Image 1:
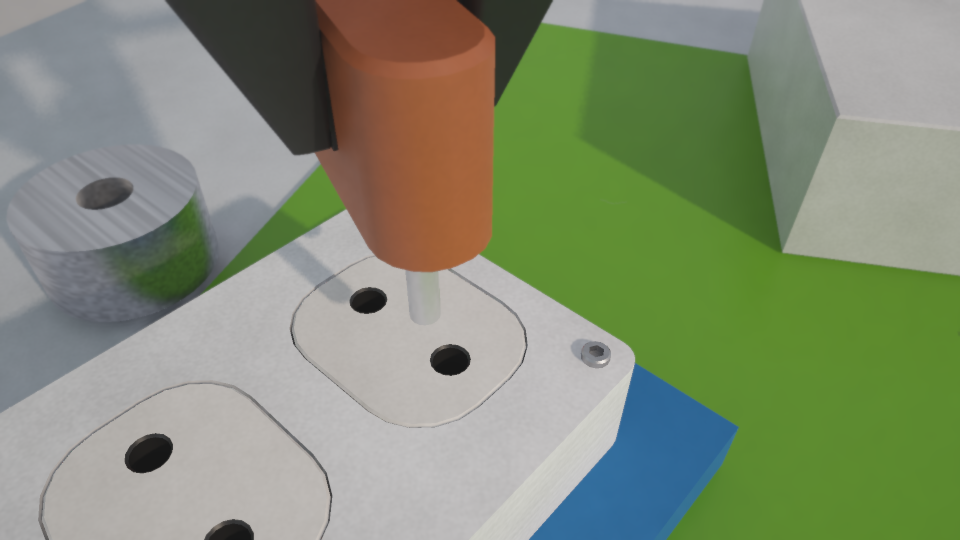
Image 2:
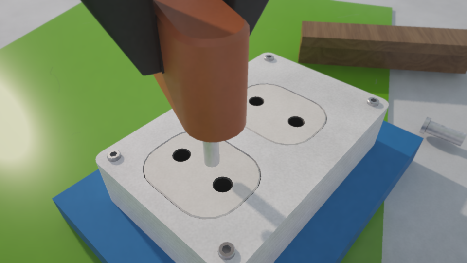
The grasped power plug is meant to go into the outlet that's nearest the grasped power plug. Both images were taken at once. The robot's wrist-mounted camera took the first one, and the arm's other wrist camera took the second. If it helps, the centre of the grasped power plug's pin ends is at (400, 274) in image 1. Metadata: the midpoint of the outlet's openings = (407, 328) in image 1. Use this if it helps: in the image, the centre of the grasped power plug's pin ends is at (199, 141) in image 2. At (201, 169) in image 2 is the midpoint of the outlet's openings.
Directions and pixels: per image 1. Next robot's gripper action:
Roll the grasped power plug 22 degrees counterclockwise, as seen from its back end. Then push it straight in.
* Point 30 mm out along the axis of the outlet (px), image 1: (394, 175)
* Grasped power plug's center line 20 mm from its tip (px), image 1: (389, 162)
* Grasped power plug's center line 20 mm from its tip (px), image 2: (194, 86)
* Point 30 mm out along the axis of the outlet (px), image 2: (193, 92)
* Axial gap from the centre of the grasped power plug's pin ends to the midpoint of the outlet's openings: 0.0121 m
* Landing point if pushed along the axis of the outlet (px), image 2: (202, 168)
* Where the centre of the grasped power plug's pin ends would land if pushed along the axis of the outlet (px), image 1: (405, 329)
